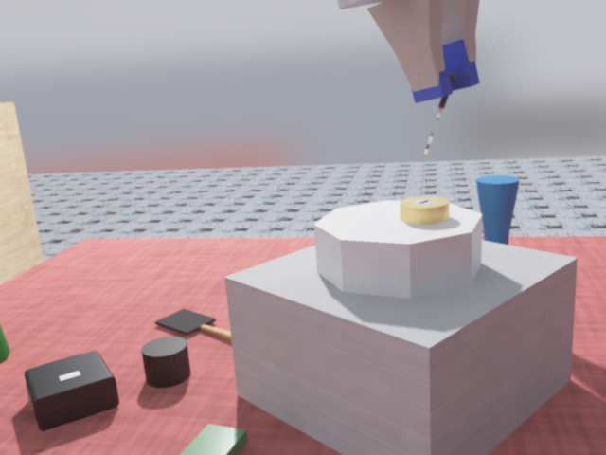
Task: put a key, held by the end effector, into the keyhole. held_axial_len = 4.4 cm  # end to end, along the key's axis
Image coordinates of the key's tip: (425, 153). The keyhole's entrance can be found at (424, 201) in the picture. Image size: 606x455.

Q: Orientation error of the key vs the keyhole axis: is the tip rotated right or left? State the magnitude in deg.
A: left, 19.4 degrees
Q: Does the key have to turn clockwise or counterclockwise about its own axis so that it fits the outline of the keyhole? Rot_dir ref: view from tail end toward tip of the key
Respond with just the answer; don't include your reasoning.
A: clockwise
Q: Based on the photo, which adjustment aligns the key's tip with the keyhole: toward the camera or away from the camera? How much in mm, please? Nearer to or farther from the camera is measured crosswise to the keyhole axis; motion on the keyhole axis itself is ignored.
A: Can't tell exactly from this view: probably between 8 mm toward and 2 mm away. A closer look or another angle would help.
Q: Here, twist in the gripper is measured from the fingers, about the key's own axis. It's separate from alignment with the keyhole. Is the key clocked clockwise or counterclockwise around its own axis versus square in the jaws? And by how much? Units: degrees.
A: Hard to tell from this view: probably between 20.0 degrees counterclockwise and 53.0 degrees counterclockwise. A closer look or another angle would help.
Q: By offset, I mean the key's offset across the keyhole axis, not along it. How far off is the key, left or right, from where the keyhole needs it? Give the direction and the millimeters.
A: 1 mm right
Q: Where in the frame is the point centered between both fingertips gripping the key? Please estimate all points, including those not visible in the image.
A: (447, 93)
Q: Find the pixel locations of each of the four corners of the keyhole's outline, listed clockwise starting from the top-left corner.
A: (418, 203), (426, 200), (430, 200), (421, 203)
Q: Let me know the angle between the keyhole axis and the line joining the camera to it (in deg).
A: 76.4 degrees
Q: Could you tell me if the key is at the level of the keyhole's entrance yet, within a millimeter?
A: no
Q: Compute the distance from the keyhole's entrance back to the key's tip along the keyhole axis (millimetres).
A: 27 mm
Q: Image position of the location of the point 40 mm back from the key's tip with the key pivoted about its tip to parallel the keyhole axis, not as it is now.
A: (424, 78)
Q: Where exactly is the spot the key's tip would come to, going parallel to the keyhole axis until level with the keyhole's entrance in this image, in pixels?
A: (426, 201)
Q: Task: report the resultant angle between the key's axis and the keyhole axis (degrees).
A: 19.4 degrees
